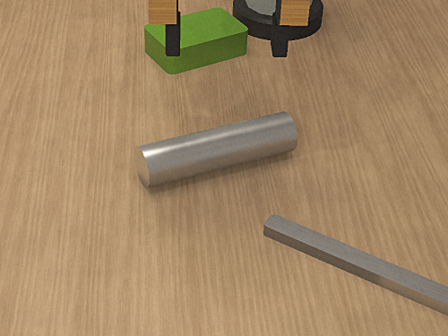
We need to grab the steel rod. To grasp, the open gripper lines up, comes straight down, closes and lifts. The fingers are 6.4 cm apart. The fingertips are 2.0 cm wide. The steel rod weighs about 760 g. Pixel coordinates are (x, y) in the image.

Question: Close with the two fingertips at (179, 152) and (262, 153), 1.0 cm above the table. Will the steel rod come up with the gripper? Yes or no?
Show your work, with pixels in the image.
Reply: Way in: a finger hits the steel rod at (265, 122).
Answer: No
